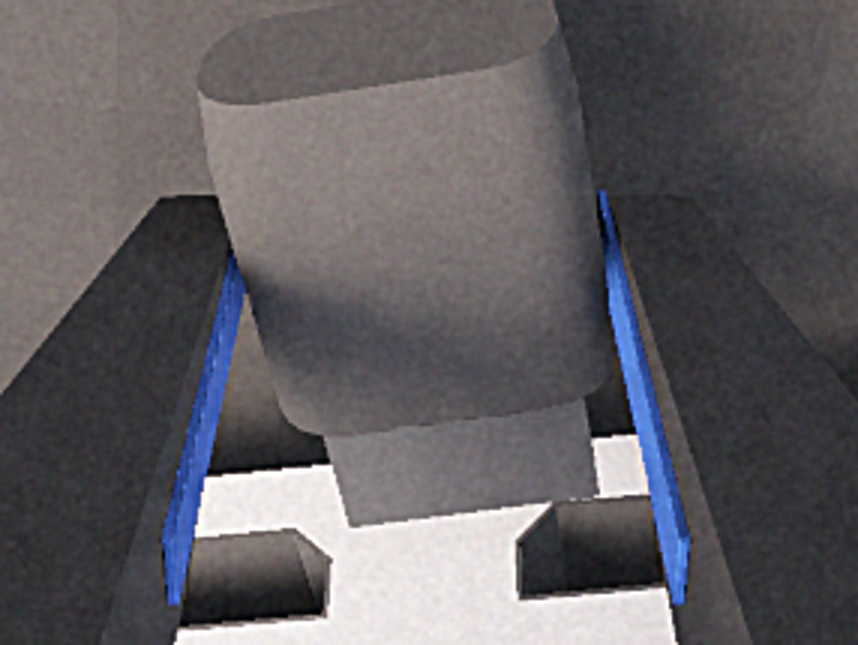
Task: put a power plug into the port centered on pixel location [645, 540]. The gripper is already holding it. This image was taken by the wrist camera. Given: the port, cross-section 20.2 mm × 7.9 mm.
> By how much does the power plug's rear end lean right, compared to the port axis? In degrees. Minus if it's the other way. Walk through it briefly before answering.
Leading end at (473, 479)
30 mm back along its center line: (403, 164)
If it were straight, that would be at (411, 191)
The difference has a component of 6.4 px left
At about 14.58 px/mm, that's 6.4 / 14.58 = 0.4 mm
Its rear end leans asin(0.4 / 30) = 1° that way, so its leading end points right
Answer: -1

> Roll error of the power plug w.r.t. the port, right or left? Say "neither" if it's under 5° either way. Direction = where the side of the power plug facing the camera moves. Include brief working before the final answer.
Across its leading end, its midline runs from (352, 495) to (595, 463)
Matched to the port, that would run from (352, 493) to (596, 465)
So it's rolled about 1° right
Answer: neither

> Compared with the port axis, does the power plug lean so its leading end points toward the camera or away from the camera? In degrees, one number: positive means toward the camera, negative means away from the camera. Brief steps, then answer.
If it were straight, the power plug would be seen about 39° from end-on
It's seen about 45° from end-on
Its rear end leans 45 - 39 = 6° away from the camera, so its leading end points toward the camera
Answer: 6

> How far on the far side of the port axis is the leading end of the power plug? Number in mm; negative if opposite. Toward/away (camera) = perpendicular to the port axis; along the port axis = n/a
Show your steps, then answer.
Leading end at (473, 479), port at (645, 540)
Gap along the axis ≈ 7.4 mm
Pushed straight in, it lands at (485, 538)
Its miss has a component of 25.9 px away from the camera
Scale that way ≈ 10.77 px/mm
Offset = 25.9 / 10.77 = 2.4 mm
Answer: 2.4
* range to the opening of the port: 12.1 cm
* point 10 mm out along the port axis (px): (636, 458)
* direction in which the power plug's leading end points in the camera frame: [0.18, 0.88, 0.44]
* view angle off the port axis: 36°
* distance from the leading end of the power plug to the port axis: 12.9 mm
